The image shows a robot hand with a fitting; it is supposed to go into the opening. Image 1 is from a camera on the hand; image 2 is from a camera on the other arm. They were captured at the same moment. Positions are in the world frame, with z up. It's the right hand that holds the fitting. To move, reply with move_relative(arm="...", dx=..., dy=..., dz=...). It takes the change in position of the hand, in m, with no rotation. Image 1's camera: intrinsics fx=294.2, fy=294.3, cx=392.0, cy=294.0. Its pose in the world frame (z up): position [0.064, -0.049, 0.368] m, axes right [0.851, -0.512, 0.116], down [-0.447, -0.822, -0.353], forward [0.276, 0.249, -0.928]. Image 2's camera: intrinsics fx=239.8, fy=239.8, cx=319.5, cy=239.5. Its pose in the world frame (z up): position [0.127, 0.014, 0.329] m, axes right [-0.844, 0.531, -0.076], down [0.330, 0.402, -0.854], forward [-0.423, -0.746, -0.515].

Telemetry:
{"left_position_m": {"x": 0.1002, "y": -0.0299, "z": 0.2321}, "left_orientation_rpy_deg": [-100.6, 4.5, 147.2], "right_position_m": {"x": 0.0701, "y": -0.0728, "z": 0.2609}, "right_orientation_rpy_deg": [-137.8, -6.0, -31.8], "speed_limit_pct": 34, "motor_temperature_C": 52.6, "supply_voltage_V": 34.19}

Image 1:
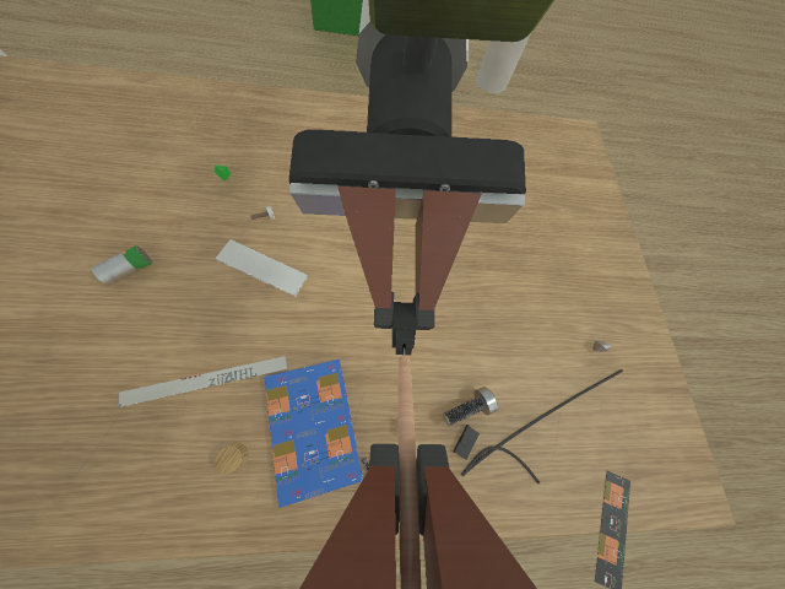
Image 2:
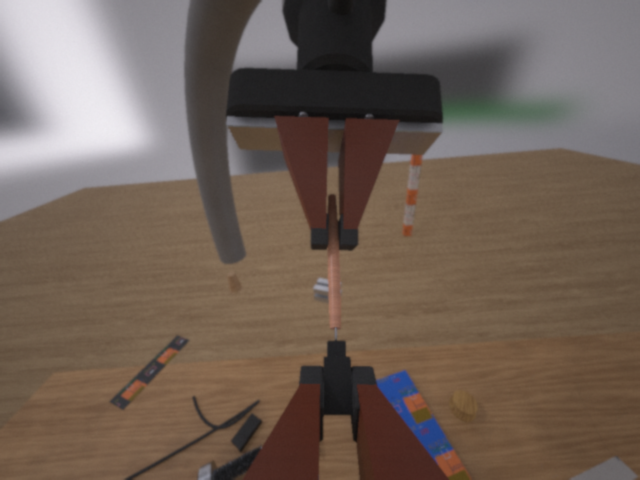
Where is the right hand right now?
{"x": 0.0701, "y": -0.0728, "z": 0.2609}
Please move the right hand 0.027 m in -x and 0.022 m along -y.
move_relative(arm="right", dx=-0.0270, dy=-0.0220, dz=0.0000)
